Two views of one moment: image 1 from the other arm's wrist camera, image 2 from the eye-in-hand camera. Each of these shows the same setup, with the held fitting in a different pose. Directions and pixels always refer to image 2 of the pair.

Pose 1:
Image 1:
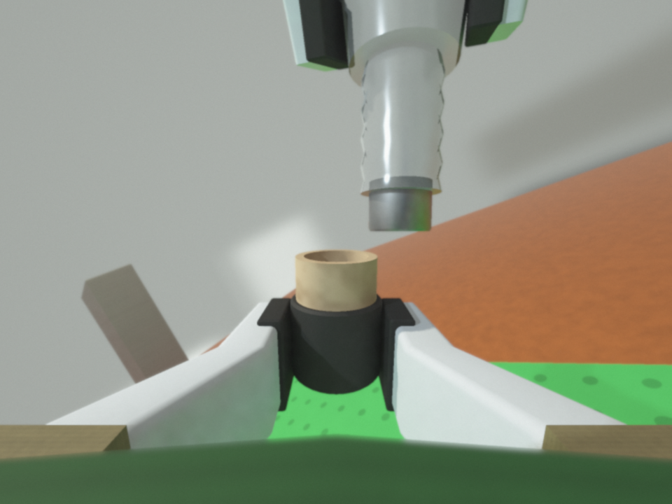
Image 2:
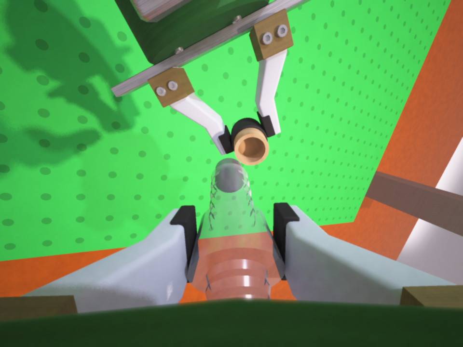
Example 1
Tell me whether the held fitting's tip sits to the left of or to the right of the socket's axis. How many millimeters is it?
Left, 16.0 mm
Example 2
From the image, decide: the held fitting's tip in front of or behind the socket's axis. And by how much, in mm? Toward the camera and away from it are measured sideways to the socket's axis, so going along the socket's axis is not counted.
Behind, 7.3 mm

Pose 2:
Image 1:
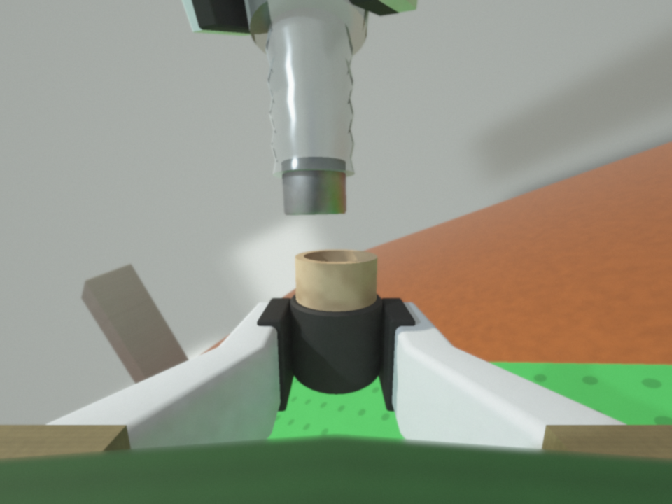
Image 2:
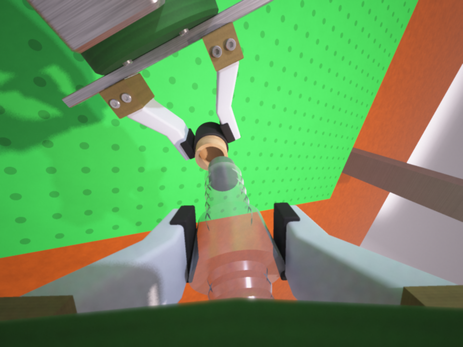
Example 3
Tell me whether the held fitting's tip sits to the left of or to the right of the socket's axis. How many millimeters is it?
Right, 6.0 mm
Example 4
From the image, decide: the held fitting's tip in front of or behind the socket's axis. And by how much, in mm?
Behind, 0.1 mm

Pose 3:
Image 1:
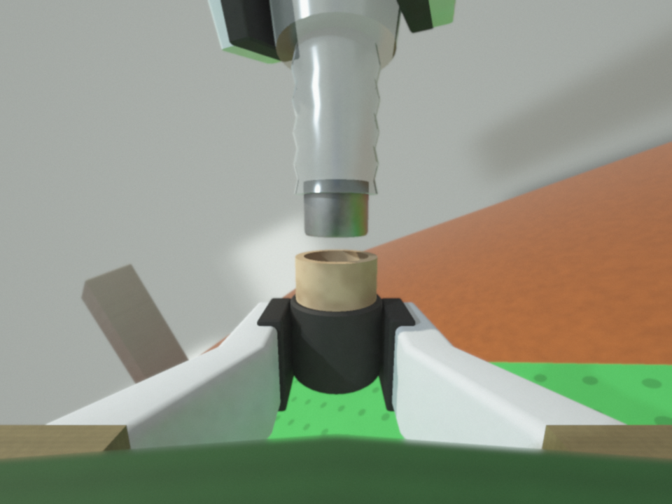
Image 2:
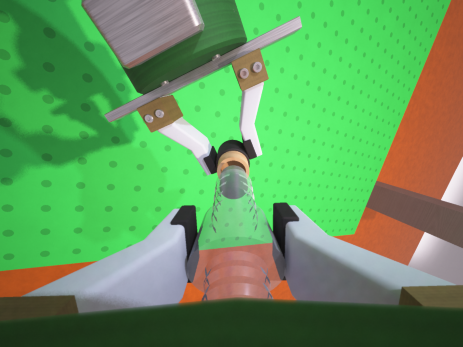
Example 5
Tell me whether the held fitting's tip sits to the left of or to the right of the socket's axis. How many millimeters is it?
0.0 mm
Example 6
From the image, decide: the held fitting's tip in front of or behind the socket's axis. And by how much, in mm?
0.0 mm

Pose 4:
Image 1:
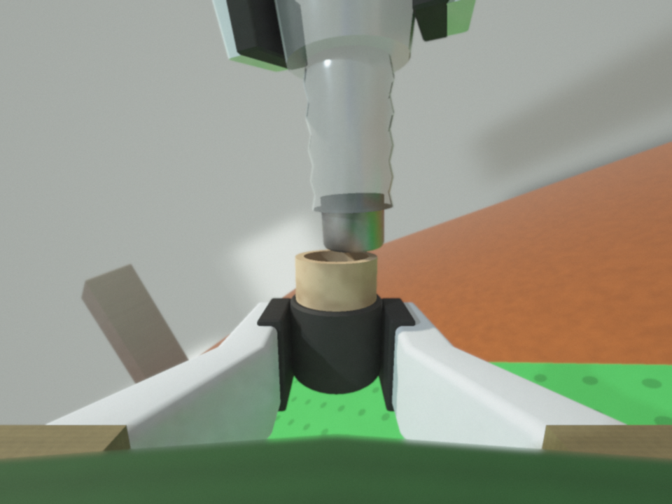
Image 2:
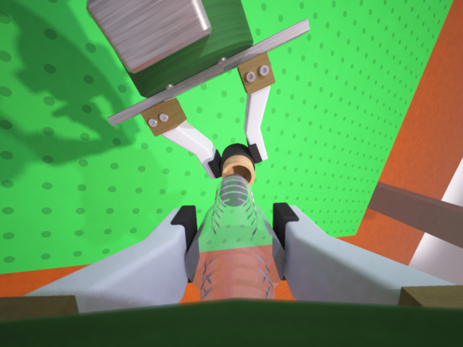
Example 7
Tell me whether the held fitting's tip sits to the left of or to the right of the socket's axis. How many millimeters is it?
Left, 3.5 mm
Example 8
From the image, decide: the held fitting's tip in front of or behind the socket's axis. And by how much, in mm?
Behind, 4.4 mm

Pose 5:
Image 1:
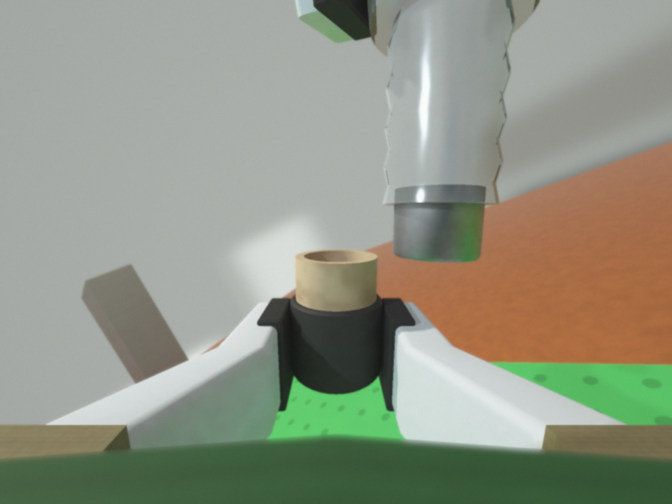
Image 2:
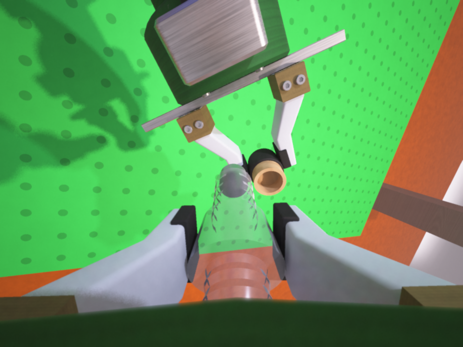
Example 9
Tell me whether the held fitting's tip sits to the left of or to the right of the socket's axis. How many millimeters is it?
Left, 22.6 mm
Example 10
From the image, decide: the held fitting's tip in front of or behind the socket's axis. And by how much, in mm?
In front, 13.0 mm
